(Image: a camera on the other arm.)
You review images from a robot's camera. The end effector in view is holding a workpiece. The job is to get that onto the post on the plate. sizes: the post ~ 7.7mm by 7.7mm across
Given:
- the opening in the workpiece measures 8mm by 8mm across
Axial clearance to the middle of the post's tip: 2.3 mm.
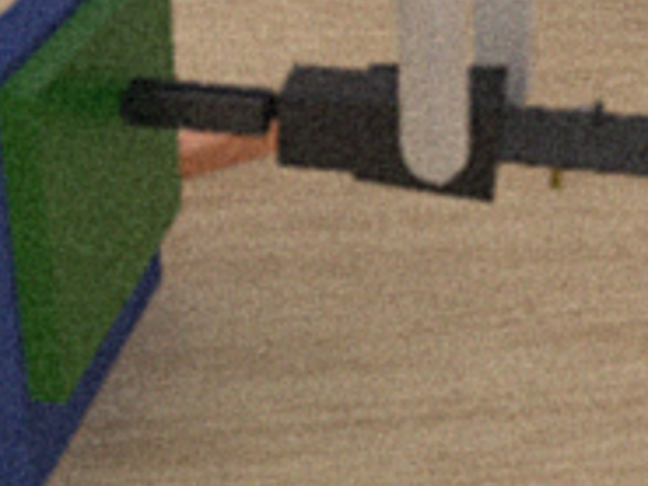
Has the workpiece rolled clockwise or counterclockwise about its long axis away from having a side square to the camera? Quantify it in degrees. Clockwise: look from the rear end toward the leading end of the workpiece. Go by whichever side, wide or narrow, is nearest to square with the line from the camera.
Counterclockwise, 27.5 degrees
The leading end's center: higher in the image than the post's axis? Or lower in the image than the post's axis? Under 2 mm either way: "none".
none
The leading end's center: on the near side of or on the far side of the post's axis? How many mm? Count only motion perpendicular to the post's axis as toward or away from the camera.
Unclear from this view: probably between 7.0 mm to the near side and 7.0 mm to the far side. I'd look again from closer, or from another side.
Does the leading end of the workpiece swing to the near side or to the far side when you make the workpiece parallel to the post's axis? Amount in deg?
Far side, 0.3 degrees
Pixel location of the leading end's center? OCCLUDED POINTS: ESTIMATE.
(285, 114)
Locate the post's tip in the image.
(274, 113)
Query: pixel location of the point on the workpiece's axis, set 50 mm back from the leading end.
(534, 135)
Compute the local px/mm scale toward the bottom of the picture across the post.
5.0
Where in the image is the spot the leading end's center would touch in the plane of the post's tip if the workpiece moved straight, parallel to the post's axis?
(274, 113)
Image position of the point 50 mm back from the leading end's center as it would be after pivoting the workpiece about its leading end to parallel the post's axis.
(534, 136)
